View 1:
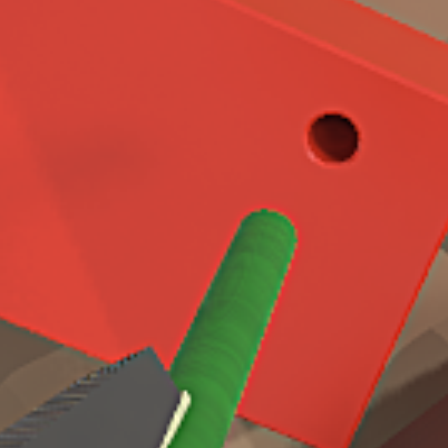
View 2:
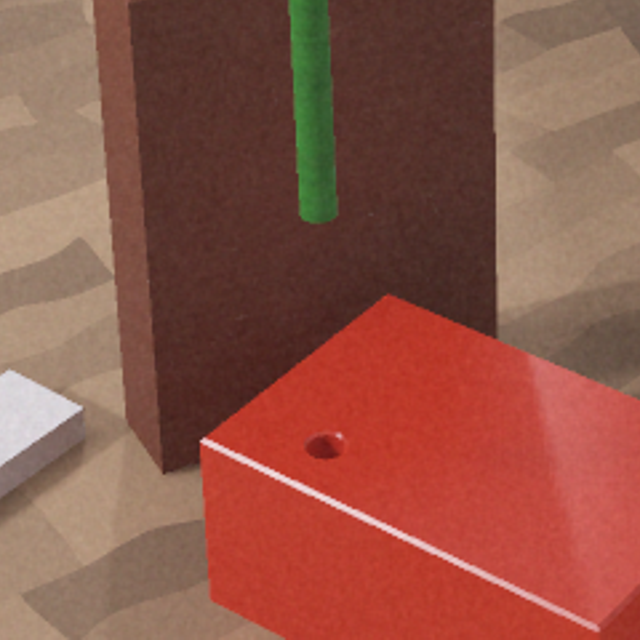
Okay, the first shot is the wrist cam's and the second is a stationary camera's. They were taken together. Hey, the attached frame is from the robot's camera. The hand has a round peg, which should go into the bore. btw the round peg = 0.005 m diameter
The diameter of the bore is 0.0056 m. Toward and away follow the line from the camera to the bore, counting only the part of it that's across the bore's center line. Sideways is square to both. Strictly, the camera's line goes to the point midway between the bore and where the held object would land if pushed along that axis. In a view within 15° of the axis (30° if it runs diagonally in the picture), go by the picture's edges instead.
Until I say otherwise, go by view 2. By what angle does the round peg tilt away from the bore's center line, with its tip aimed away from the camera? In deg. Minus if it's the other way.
-2
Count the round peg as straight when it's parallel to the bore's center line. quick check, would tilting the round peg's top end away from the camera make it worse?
yes
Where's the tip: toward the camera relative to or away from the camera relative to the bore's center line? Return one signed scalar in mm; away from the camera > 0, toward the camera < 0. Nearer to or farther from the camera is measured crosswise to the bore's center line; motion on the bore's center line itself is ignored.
-1.6
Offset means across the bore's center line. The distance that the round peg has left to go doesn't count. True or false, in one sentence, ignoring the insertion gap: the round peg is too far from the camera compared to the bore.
False, it is not too far from the camera.
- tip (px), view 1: [266, 238]
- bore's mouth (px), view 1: [332, 140]
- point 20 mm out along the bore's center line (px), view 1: [308, 190]
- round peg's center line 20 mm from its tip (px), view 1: [226, 332]
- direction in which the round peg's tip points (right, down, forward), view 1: [-0.01, -0.36, 0.93]
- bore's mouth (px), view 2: [326, 445]
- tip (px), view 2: [318, 213]
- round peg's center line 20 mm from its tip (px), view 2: [312, 82]
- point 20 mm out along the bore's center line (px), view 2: [321, 328]
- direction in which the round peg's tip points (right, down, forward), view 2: [0.04, 0.91, 0.42]
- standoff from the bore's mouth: 40.0 mm
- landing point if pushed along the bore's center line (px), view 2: [328, 452]
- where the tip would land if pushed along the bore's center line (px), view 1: [325, 126]
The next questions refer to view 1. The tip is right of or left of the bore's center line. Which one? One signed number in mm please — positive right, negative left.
-1.3
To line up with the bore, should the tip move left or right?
right
